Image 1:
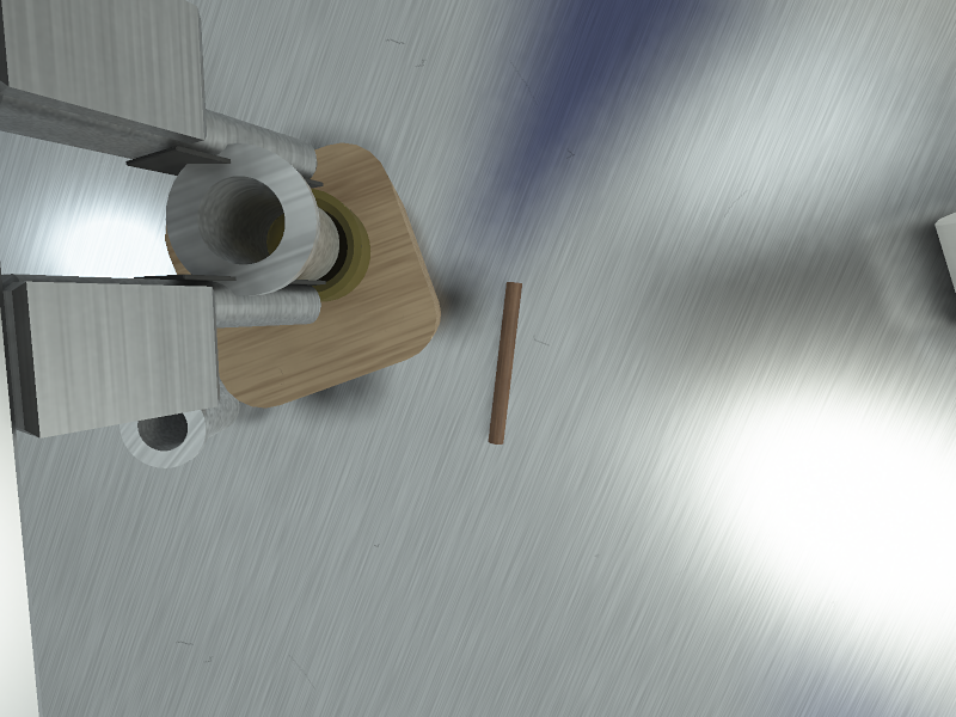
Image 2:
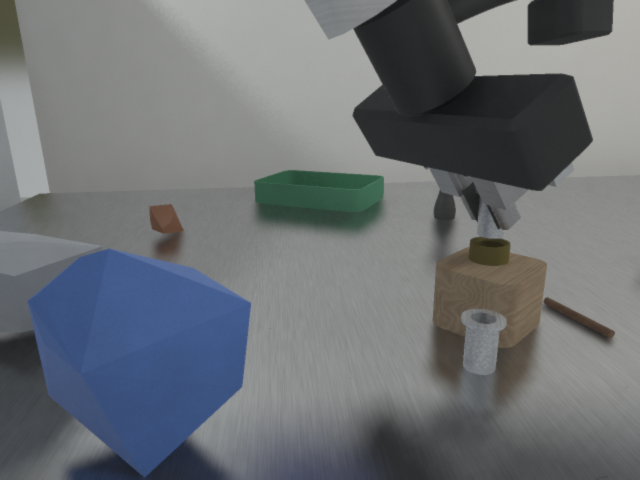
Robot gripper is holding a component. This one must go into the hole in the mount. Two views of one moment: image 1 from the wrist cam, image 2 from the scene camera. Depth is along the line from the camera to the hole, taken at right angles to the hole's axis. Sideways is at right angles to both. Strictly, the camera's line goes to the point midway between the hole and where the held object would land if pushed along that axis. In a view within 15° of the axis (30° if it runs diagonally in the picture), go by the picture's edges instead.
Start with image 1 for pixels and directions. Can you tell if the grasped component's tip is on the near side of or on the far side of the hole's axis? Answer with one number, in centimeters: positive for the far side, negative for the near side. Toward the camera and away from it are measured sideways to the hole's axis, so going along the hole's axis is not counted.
0.0
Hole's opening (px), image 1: (305, 245)
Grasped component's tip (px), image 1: (298, 242)
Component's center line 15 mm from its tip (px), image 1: (272, 232)
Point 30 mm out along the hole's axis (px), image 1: (249, 224)
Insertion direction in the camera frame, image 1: [-0.03, -0.10, 0.99]
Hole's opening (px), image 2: (490, 242)
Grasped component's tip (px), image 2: (490, 234)
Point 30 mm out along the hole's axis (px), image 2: (494, 194)
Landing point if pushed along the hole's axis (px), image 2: (490, 242)
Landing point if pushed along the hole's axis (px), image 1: (305, 245)
